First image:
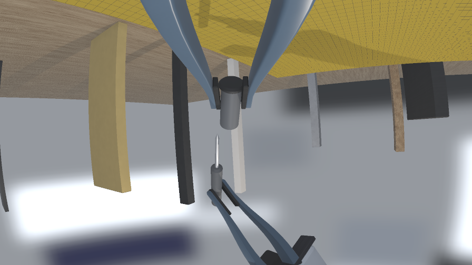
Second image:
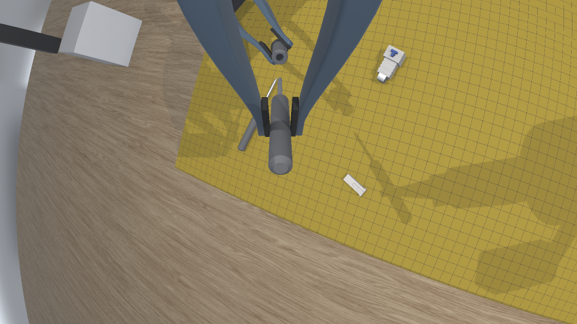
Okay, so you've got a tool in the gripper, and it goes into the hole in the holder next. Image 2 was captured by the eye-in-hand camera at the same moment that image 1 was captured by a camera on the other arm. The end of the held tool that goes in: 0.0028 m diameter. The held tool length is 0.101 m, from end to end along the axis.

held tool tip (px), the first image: [217, 133]
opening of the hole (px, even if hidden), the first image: [229, 123]
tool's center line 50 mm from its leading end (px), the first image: [216, 175]
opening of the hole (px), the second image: [279, 57]
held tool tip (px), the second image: [279, 77]
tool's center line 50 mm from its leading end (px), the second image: [280, 109]
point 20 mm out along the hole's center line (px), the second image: [279, 65]
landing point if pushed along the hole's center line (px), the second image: [279, 69]
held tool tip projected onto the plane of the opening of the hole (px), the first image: [217, 116]

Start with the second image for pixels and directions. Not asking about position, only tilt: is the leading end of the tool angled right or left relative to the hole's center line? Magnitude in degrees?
0 degrees

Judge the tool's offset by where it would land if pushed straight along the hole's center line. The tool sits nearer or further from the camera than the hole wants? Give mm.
Further, 9.7 mm.

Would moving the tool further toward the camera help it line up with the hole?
Yes
